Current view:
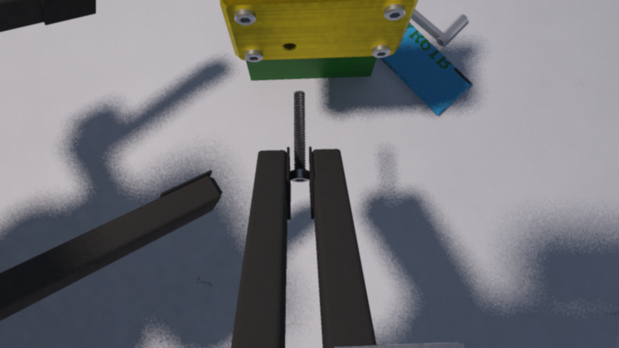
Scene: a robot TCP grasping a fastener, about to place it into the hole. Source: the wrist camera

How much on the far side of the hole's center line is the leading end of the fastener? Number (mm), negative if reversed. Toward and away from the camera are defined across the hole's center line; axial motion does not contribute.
-4.6
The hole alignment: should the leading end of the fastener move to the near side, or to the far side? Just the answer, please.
far side
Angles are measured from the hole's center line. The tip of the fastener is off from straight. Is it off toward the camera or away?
away
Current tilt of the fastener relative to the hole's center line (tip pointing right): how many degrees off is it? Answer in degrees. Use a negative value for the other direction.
2
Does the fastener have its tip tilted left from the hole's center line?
no
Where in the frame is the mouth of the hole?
(289, 46)
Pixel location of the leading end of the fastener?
(299, 92)
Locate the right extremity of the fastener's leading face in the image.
(305, 92)
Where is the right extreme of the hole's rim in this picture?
(295, 46)
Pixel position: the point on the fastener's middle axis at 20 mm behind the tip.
(299, 168)
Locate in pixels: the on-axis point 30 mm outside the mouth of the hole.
(293, 154)
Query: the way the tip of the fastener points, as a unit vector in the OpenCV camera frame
[-0.01, -0.96, 0.27]
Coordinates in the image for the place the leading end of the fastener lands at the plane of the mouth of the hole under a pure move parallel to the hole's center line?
(297, 38)
